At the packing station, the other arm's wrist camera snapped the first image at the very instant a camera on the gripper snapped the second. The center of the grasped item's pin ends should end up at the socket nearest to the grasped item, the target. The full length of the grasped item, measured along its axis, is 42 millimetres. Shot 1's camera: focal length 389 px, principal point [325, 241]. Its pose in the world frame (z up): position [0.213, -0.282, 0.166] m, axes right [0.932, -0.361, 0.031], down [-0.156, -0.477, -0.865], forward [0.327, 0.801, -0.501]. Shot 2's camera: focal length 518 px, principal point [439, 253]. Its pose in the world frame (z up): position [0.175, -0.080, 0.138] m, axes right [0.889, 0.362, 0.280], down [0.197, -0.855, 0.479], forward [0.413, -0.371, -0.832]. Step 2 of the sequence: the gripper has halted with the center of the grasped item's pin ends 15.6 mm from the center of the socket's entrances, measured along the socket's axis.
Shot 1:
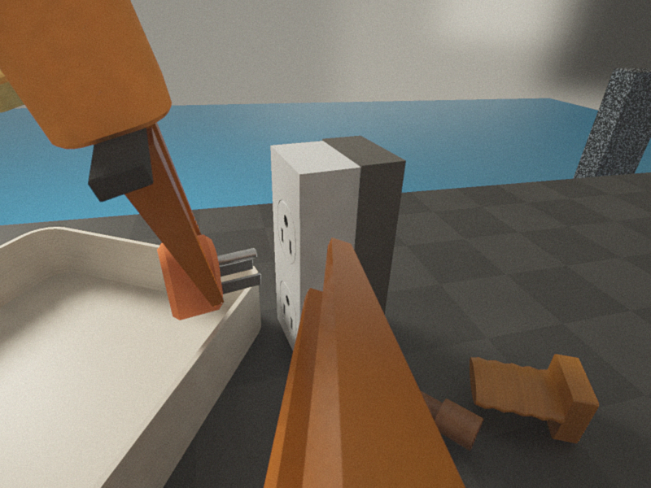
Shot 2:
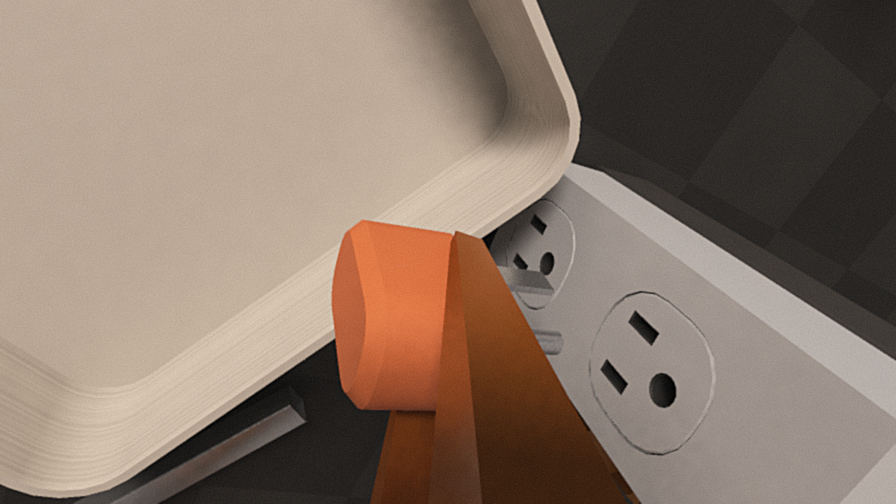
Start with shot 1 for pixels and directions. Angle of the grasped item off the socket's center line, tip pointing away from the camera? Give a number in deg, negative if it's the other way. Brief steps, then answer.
If it were straight, the grasped item would be seen about 80° from end-on
It's seen about 77° from end-on
Its tail end leans 80 - 77 = 3° nearer to the camera, so its tip points further from the camera
Answer: +3
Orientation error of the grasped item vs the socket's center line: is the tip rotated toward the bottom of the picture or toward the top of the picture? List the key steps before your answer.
Tip at [256, 262]
30 mm back along its center line: [192, 277]
If it were straight, that would be at [191, 274]
The difference has a component of 2.6 px toward the bottom of the picture
At about 2.2 px/mm, that's 2.6 / 2.2 = 1.2 mm
Its tail end leans asin(1.2 / 30) = 2° that way, so its tip points toward the top of the picture
Answer: Up
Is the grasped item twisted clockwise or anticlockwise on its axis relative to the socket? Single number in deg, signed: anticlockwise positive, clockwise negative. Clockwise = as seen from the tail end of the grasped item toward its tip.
-5
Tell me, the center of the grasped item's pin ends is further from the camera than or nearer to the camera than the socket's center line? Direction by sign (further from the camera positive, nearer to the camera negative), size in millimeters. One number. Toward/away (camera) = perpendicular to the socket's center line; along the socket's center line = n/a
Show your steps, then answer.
Shot 1: tip at [256, 262], socket at [286, 232]
Shot 2: tip at [545, 323], socket at [643, 369]
Let g be the gap along the axis, d the offset away from shot 1's camera, and s the offset downward in shot 1
s ≈ 11.8 mm
In shot 1 it looks 16.6 mm out along the axis: 0.97 g + 0.26 d - 0.01 s = 16.6
In shot 2 it looks -7.2 mm across the axis (down is positive): -1.0 d - 0.07 s = -7.2
Solving: g = 15.5 mm, d = 6.4 mm
Answer: +6.4
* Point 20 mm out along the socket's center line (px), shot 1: [244, 239]
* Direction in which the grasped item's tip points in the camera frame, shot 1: [0.90, -0.21, 0.39]
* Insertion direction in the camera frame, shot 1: [0.92, -0.17, 0.35]
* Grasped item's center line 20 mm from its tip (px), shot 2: [457, 315]
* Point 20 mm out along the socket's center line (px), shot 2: [561, 360]
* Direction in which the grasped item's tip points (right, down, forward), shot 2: [0.92, 0.13, 0.37]
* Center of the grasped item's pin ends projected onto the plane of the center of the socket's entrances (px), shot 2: [604, 331]
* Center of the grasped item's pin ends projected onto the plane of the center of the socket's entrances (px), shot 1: [287, 256]
